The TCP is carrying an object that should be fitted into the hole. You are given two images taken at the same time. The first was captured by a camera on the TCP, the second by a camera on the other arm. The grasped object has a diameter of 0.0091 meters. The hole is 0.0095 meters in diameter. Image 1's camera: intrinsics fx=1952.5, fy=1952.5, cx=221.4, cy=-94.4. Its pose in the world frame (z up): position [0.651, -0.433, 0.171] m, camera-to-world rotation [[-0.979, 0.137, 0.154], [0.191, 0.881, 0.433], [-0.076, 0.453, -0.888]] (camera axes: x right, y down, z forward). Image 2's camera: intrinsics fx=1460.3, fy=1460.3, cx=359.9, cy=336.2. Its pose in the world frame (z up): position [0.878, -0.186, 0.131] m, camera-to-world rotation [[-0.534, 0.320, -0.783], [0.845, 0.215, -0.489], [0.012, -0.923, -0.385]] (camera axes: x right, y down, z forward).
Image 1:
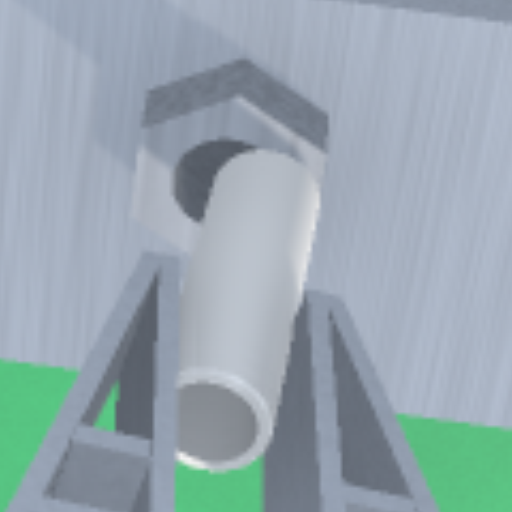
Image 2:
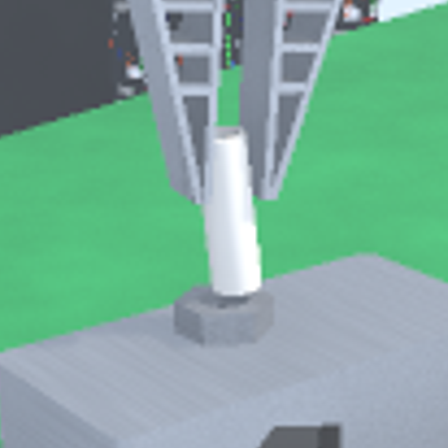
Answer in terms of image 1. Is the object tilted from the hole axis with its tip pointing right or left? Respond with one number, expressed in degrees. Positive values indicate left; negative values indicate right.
-5
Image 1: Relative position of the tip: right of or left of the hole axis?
right
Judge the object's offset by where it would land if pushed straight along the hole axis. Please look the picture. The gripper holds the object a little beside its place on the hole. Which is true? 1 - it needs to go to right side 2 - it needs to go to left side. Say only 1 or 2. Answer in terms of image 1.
2
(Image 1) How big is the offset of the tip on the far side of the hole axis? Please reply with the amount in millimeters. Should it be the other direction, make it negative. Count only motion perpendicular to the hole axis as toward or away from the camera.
-0.5
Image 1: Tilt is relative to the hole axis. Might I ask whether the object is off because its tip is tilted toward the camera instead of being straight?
No
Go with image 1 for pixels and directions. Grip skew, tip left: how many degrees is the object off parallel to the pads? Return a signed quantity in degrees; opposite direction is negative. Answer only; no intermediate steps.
-10
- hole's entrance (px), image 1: (227, 186)
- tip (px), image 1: (266, 196)
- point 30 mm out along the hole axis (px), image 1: (196, 428)
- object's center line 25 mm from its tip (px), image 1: (218, 384)
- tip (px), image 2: (237, 285)
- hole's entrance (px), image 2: (224, 298)
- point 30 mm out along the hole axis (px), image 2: (219, 139)
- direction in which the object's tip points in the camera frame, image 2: [0.07, 0.91, 0.42]
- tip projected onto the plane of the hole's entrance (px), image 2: (237, 293)
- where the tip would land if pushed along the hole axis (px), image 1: (267, 186)
